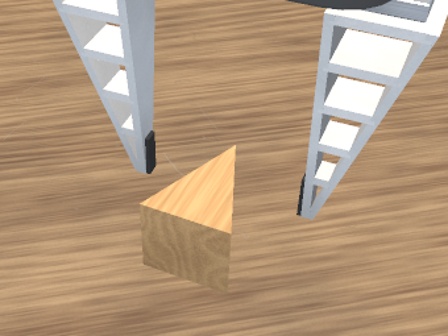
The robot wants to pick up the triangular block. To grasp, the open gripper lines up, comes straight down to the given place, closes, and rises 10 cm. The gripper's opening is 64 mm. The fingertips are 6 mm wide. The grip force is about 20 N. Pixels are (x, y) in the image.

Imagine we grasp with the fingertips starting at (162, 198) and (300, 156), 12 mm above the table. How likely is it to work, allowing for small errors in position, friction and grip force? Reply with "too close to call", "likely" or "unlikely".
unlikely
